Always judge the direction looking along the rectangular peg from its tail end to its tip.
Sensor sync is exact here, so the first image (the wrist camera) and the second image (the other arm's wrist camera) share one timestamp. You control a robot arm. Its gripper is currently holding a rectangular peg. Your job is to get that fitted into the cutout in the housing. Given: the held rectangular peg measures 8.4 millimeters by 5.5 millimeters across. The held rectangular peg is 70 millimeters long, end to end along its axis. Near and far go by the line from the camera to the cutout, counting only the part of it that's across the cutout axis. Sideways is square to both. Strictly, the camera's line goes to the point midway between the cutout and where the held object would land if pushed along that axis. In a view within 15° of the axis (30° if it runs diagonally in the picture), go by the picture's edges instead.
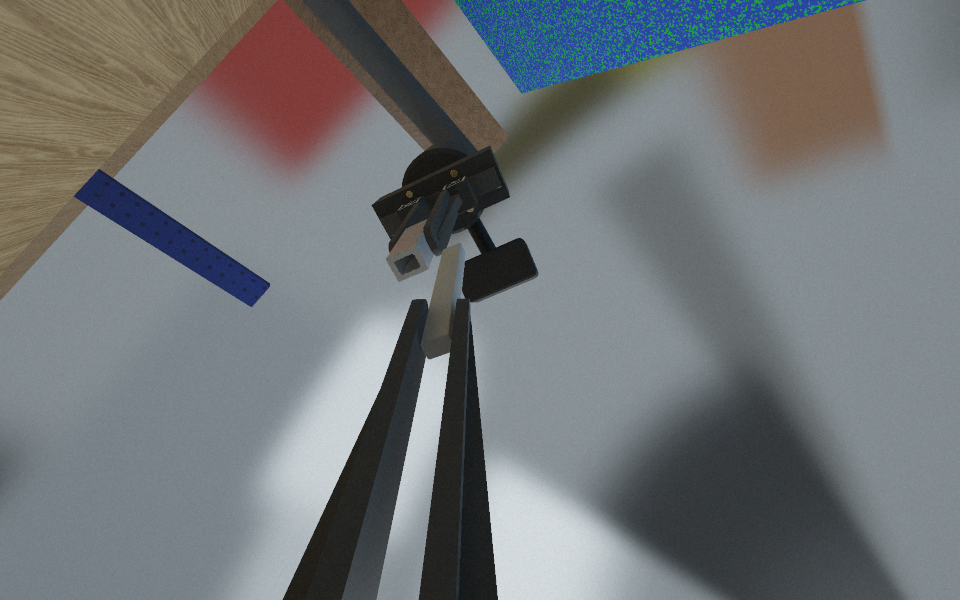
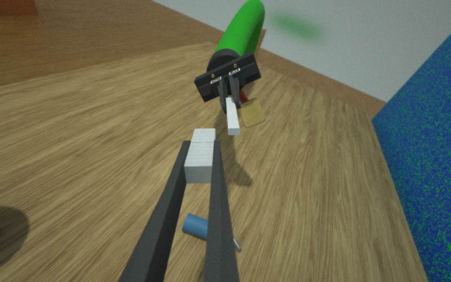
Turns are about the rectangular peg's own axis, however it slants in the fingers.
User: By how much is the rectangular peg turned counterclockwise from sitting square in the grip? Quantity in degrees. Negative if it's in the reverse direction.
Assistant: 22

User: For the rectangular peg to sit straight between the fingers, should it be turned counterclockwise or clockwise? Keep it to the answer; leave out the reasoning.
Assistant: Clockwise
